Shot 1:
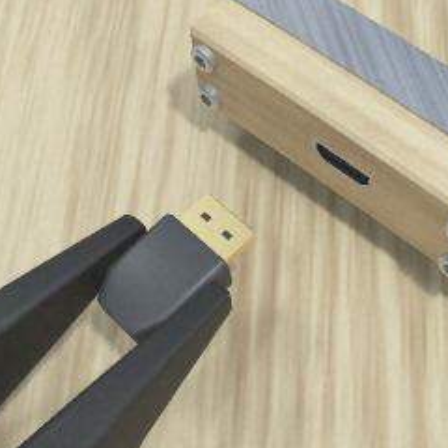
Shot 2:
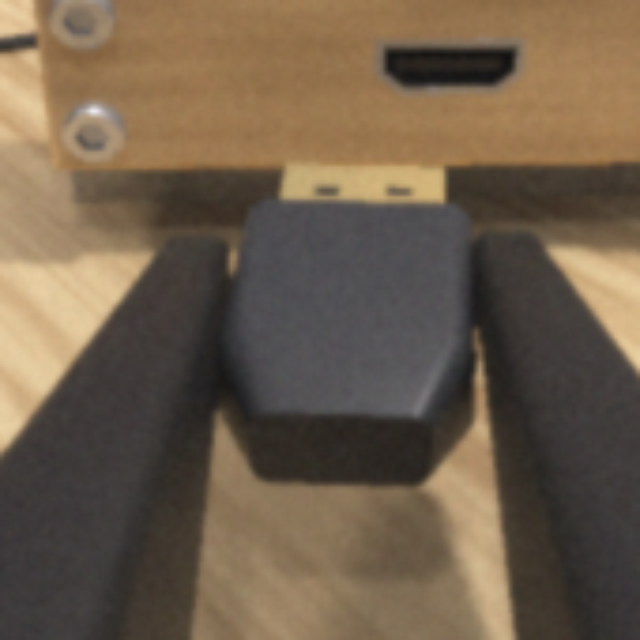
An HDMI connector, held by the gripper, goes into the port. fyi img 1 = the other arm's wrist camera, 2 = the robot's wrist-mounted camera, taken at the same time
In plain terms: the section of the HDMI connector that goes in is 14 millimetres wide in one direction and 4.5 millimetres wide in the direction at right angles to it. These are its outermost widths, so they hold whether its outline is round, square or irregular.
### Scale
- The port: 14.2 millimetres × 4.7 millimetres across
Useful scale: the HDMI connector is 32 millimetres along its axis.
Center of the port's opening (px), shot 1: (342, 165)
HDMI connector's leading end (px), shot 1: (233, 217)
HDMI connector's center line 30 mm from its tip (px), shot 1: (125, 317)
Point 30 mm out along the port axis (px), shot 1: (245, 260)
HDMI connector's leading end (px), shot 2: (365, 185)
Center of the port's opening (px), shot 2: (450, 67)
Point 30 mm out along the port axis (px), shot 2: (475, 207)
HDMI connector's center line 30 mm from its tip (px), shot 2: (341, 431)
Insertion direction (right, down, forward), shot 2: [-0.02, -0.37, 0.93]
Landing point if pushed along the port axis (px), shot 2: (363, 78)
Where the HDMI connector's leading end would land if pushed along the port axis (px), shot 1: (308, 146)
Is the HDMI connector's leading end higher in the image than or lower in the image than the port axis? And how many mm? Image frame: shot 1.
Higher, 8 mm
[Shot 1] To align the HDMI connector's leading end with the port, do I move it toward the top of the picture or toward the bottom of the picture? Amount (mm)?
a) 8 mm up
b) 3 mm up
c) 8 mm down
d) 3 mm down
c
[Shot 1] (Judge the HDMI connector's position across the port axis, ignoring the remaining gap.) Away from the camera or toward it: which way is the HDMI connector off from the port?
away
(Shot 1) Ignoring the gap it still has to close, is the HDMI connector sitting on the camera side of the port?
No
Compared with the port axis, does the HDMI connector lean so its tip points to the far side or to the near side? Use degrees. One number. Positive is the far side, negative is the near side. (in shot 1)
-6
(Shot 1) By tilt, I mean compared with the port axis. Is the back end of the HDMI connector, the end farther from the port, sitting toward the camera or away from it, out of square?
Away from it
